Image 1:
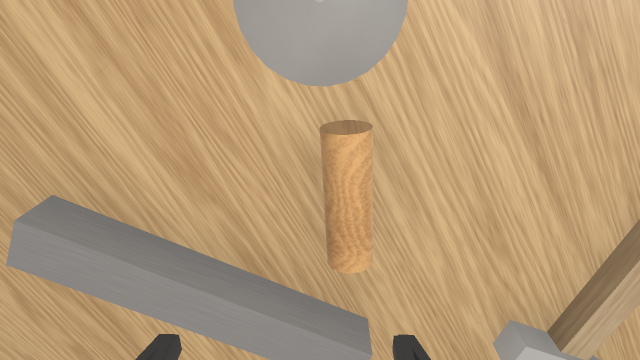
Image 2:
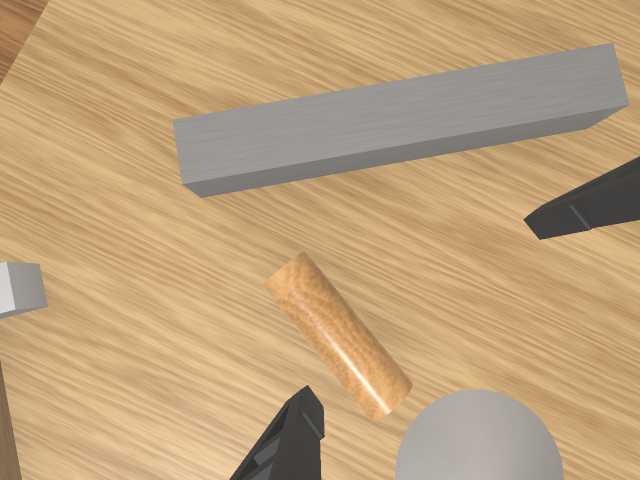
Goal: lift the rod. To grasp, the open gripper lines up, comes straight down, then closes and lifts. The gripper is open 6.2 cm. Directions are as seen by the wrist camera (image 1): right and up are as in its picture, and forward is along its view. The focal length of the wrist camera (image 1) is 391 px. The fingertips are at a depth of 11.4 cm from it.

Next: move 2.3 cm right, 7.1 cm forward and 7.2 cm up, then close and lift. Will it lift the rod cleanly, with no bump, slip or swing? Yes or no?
Yes
